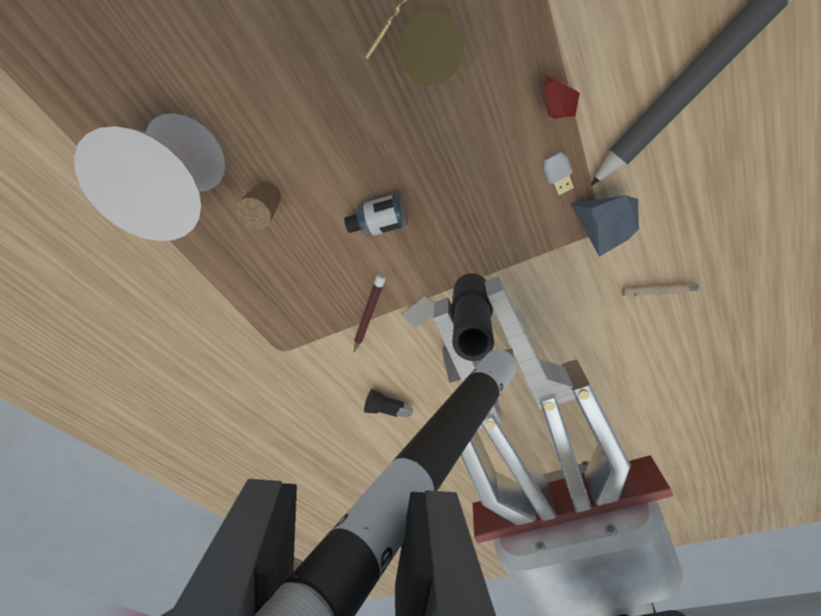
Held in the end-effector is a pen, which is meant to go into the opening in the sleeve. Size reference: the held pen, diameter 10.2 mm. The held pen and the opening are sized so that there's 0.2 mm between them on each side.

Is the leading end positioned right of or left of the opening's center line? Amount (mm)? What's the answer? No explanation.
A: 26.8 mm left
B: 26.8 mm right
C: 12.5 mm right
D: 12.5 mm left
C
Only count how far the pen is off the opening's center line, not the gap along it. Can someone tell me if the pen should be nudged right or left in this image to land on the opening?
It should be nudged left.
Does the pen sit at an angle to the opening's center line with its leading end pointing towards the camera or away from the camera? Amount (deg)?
6 deg away
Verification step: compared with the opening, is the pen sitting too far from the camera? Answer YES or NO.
YES
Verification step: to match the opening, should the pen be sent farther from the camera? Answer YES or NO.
NO
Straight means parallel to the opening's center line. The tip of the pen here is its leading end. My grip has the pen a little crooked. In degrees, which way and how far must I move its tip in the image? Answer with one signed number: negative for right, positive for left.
20°
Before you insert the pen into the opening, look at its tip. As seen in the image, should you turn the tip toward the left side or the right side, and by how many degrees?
The left side, 20 degrees
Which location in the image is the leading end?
[511, 349]
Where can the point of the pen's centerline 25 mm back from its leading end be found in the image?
[488, 379]
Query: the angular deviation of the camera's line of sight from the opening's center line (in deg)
24
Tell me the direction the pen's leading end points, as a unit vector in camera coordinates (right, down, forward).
[0.47, -0.26, 0.84]
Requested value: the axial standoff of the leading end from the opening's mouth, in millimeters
0.8
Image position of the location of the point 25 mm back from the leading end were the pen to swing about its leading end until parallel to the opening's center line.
[520, 388]
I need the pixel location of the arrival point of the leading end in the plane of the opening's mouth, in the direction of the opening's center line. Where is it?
[511, 348]
